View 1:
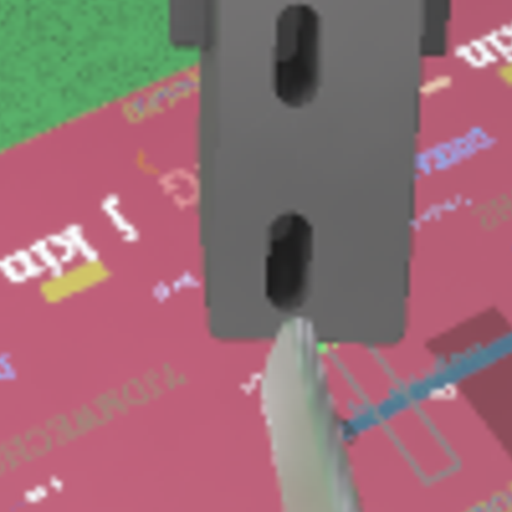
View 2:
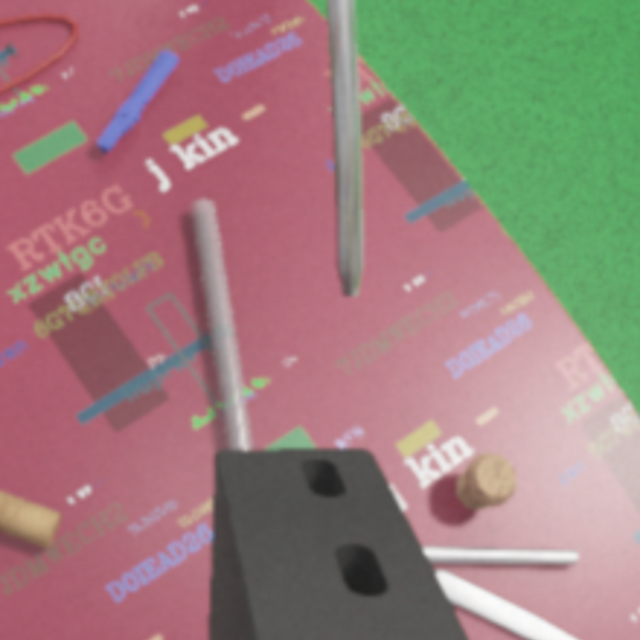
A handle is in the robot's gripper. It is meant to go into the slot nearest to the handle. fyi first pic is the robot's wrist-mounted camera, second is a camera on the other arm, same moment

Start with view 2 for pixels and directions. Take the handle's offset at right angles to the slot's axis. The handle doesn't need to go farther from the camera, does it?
No, it doesn't.

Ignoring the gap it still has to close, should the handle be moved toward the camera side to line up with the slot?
Yes

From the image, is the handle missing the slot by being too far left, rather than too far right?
No

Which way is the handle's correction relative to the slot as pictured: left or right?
Left

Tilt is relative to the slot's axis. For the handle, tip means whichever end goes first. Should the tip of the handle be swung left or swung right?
It should be swung left.

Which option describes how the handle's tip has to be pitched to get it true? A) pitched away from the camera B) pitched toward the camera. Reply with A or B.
A

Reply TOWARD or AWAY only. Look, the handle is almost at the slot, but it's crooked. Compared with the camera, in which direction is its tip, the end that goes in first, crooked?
TOWARD

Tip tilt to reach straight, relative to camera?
6° away from the camera.
